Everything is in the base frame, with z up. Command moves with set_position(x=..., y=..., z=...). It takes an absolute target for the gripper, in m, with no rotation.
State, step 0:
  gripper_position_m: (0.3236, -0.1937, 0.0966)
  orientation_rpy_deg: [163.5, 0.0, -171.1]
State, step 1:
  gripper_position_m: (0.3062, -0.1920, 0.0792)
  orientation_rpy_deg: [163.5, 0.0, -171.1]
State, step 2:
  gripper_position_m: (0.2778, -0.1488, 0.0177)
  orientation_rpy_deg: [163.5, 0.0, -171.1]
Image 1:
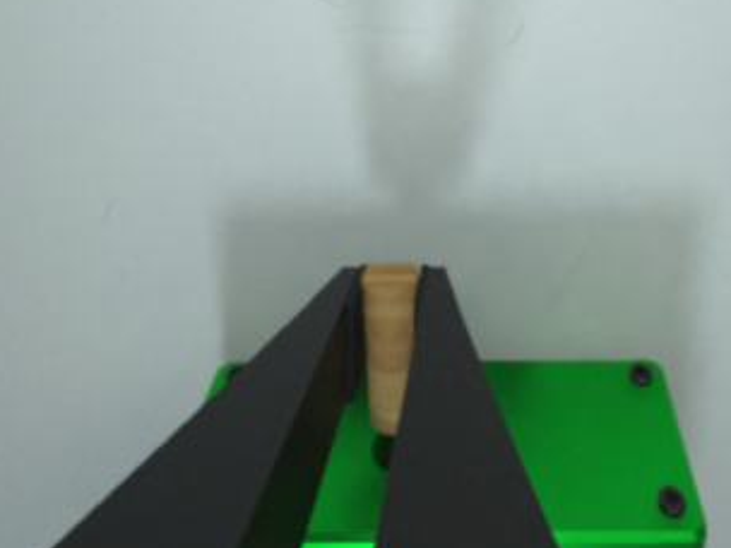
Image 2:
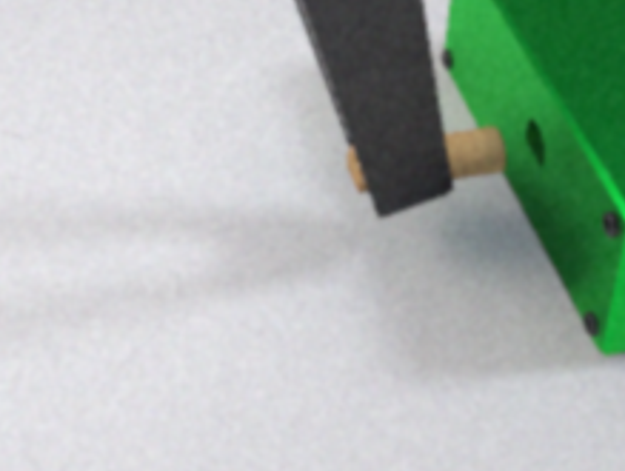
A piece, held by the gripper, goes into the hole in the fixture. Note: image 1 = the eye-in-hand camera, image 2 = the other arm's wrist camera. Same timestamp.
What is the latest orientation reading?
[163.5, 0.0, -171.1]
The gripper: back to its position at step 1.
set_position(x=0.3062, y=-0.1920, z=0.0792)
